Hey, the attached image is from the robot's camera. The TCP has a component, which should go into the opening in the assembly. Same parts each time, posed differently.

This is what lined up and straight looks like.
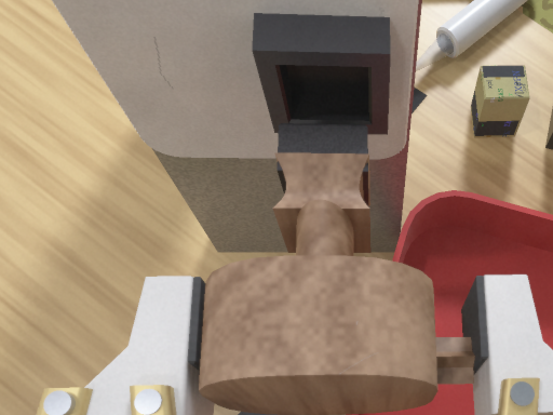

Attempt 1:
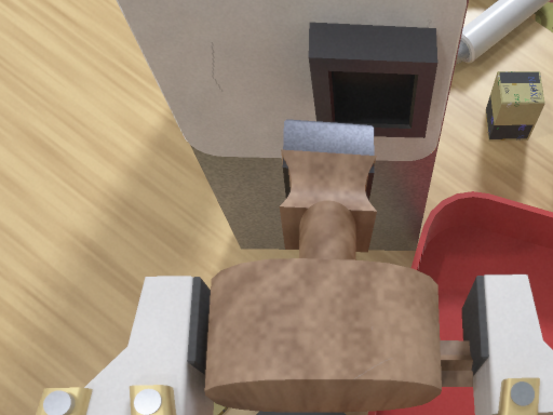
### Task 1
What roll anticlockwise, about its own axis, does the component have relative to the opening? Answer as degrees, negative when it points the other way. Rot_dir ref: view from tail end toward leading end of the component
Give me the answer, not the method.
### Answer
-4
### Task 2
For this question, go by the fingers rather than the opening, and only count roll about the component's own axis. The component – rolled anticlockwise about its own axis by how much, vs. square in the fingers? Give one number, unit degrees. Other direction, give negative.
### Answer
-5
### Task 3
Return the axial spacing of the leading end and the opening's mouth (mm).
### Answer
17.2 mm
